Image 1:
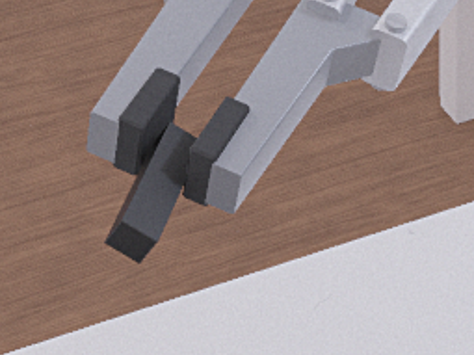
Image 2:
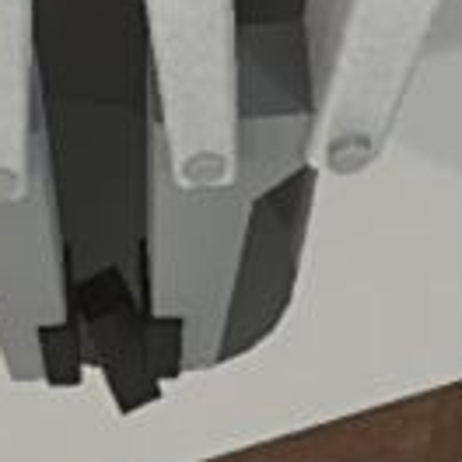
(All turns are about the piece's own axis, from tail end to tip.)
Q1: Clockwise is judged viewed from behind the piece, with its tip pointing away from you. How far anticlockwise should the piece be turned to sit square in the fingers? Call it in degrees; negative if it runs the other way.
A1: -20
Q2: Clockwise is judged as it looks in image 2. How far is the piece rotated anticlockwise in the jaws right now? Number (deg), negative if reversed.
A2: +20
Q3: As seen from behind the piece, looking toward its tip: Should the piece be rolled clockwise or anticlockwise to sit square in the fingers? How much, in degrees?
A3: Clockwise, 20 degrees
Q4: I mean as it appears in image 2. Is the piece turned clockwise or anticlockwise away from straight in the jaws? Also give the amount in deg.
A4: Anticlockwise, 20 degrees
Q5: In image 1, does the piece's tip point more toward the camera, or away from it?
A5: Toward
